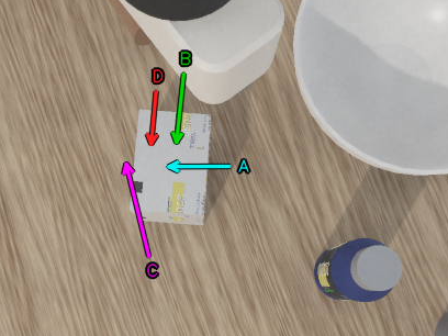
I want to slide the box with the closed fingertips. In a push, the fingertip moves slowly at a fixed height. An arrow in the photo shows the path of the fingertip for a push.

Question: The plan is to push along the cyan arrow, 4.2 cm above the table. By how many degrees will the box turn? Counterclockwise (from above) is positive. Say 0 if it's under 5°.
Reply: 0

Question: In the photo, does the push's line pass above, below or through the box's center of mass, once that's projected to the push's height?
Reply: Through it

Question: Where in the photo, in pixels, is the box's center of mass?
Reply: [173, 170]

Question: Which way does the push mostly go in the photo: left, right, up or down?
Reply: left

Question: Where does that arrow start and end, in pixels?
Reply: From [229, 166] to [168, 166]
